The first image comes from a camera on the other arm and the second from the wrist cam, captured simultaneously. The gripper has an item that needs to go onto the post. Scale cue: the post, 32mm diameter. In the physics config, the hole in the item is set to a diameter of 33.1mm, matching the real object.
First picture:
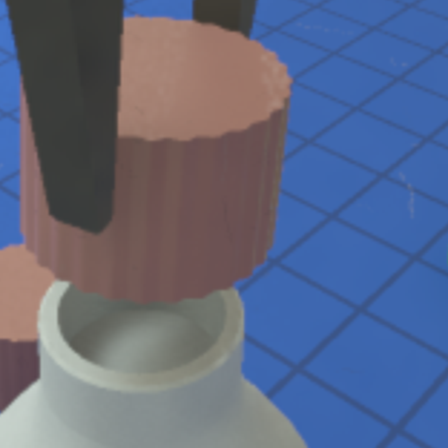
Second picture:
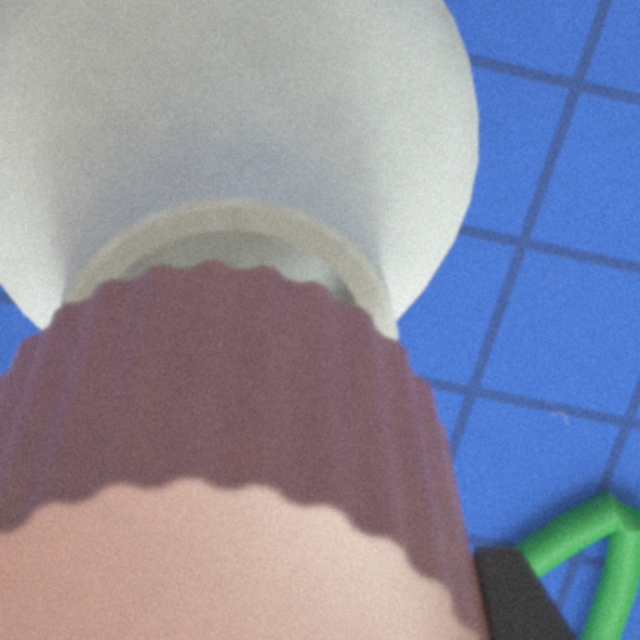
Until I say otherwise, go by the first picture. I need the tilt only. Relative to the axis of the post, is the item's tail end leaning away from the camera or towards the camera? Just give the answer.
Away
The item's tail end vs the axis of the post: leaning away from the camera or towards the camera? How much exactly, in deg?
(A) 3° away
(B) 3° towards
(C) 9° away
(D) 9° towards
A
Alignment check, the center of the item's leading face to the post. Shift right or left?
Left
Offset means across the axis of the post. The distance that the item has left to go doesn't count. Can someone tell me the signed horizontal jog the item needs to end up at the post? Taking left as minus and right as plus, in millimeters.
-0.9 mm
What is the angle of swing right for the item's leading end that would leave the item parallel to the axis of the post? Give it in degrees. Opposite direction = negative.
2
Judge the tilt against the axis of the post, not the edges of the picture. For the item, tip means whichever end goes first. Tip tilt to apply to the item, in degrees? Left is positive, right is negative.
-2°
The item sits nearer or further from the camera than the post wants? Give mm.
Further, 1.3 mm.
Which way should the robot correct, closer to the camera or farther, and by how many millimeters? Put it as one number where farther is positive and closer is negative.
-1.3 mm
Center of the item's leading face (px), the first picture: (148,222)
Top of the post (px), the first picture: (142,310)
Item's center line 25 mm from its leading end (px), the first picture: (157,72)
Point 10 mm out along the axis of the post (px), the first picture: (142,260)
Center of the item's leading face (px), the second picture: (212,475)
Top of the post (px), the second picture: (227,359)
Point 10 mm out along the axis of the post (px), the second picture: (230,427)
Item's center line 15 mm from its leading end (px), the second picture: (201,621)
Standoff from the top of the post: 16.2 mm
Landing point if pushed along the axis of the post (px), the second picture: (210,358)
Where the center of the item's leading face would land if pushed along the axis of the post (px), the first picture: (147,305)
